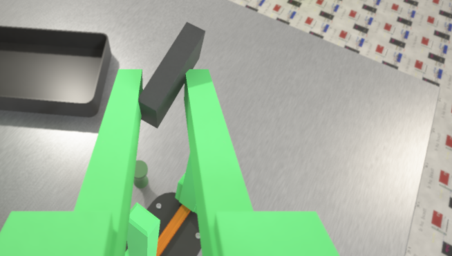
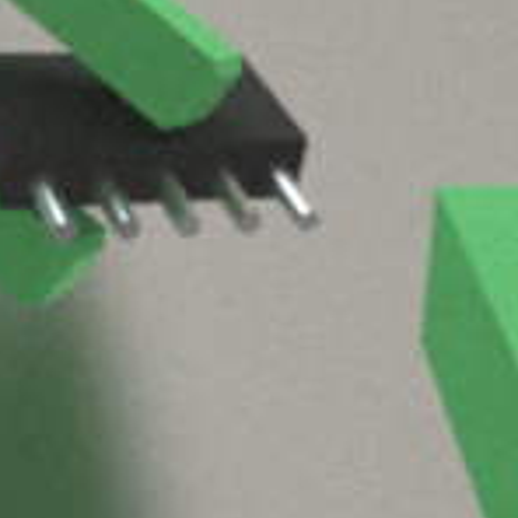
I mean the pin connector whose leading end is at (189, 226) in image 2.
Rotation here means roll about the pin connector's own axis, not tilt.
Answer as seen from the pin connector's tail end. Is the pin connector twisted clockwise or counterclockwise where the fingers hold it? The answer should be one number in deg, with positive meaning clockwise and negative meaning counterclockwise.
29.9
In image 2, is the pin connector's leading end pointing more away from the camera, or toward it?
Toward
